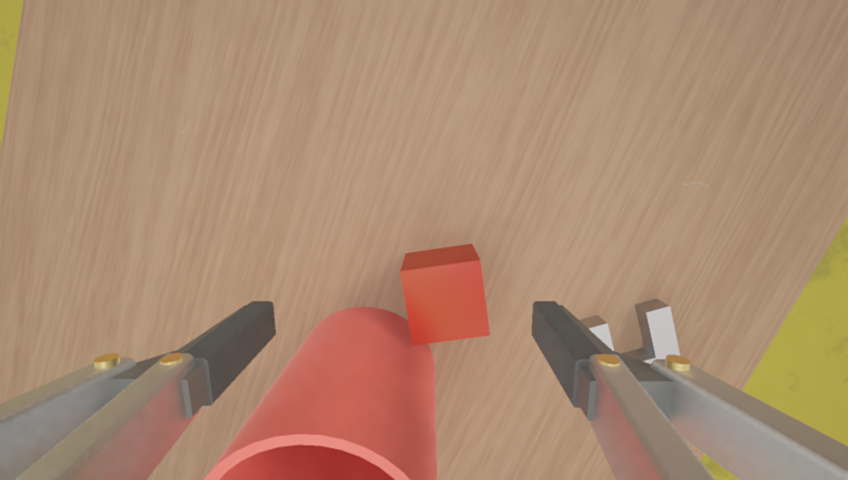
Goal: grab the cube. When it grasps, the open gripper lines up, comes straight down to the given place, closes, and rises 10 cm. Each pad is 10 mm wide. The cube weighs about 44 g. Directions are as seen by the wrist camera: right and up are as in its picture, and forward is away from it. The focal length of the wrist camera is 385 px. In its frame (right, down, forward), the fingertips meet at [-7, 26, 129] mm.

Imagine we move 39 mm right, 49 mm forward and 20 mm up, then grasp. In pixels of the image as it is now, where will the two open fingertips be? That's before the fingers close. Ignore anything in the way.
[399, 254] and [585, 253]

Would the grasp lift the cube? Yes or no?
No

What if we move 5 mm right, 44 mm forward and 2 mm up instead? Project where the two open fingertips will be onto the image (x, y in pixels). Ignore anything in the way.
[323, 294] and [514, 294]

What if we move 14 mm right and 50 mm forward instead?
[346, 296] and [531, 296]

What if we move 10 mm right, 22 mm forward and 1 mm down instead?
[323, 310] and [542, 310]

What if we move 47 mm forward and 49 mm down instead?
[314, 403] and [502, 404]
